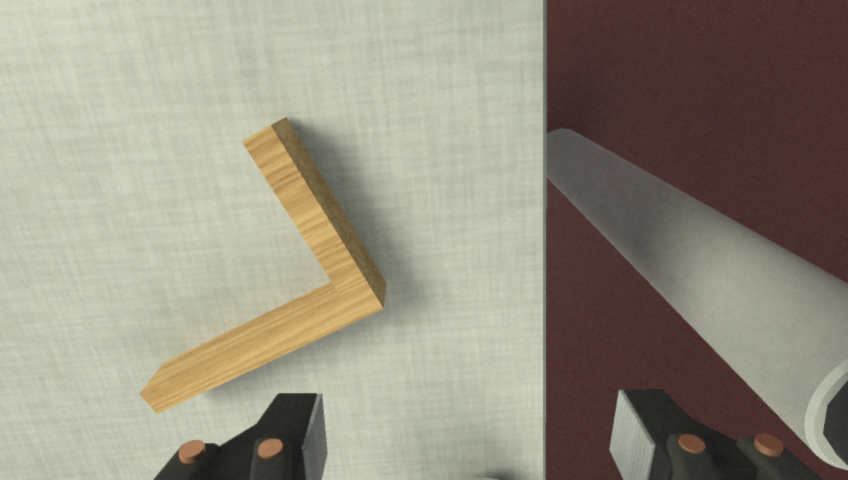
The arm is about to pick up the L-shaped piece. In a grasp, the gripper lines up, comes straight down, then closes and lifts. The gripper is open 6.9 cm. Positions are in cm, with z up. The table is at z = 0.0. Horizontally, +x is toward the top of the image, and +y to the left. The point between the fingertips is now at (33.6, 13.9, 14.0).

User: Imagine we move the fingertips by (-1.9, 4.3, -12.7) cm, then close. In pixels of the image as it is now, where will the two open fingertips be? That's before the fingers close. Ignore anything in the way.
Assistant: (283, 273) and (425, 272)

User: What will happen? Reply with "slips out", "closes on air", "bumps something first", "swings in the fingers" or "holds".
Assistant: holds
